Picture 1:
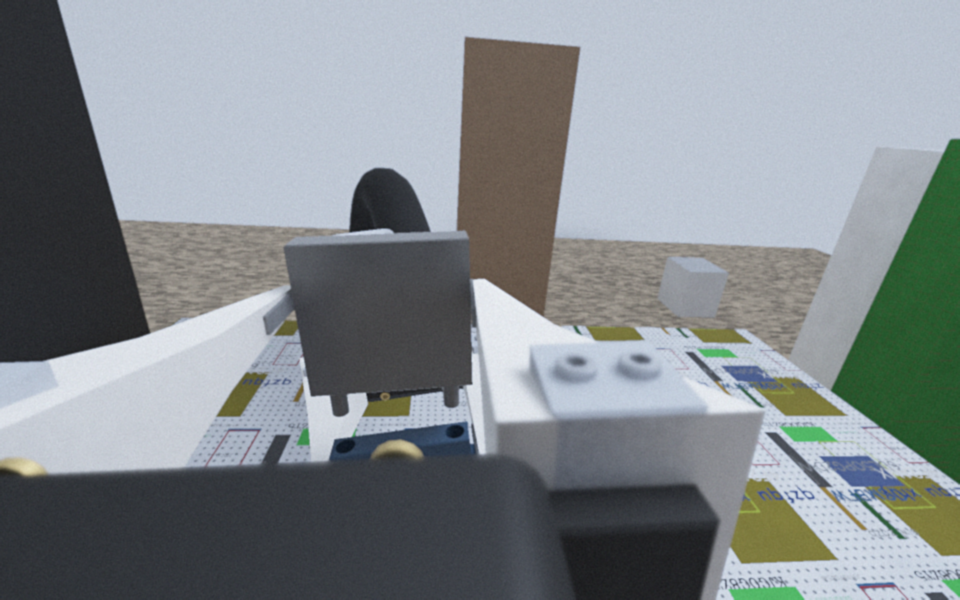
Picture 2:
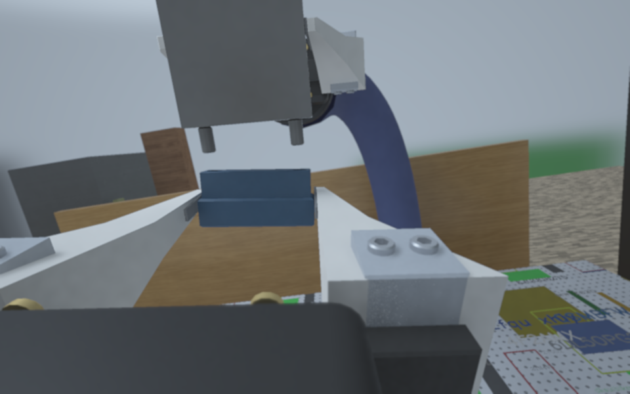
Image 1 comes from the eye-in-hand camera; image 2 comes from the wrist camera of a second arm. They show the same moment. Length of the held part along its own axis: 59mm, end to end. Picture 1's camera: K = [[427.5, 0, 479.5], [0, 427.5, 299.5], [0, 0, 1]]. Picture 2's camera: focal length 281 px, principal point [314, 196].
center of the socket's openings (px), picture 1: [400, 438]
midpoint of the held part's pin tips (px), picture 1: [397, 409]
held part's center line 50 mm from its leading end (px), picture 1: [383, 266]
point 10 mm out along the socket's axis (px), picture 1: [395, 415]
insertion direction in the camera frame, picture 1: [0.08, 0.90, 0.42]
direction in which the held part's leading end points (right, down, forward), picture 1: [0.02, 0.93, 0.35]
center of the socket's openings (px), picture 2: [256, 170]
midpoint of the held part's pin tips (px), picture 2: [253, 148]
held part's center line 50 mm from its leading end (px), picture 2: [234, 12]
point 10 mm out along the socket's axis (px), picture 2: [255, 146]
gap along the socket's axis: 9.2 mm
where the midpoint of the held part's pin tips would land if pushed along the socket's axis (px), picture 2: [254, 171]
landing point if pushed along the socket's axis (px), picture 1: [401, 430]

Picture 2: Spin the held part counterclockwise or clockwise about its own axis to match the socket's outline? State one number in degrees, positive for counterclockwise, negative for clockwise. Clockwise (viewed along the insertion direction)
0

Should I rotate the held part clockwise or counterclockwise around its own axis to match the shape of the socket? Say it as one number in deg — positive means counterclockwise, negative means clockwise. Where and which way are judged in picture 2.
0

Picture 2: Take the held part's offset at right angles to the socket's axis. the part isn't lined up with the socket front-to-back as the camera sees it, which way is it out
forward, toward the camera

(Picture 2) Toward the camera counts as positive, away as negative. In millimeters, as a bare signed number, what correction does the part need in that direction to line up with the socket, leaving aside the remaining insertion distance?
-4.1

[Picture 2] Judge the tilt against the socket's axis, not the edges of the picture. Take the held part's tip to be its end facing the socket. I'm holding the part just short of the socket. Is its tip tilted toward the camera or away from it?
Away from the camera.

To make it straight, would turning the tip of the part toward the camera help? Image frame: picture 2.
Yes

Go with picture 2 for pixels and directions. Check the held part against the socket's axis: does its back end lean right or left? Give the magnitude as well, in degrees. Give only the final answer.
left, 5°

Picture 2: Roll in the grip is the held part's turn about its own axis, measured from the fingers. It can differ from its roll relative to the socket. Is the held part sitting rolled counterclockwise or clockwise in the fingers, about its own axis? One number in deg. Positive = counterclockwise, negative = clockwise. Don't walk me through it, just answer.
4
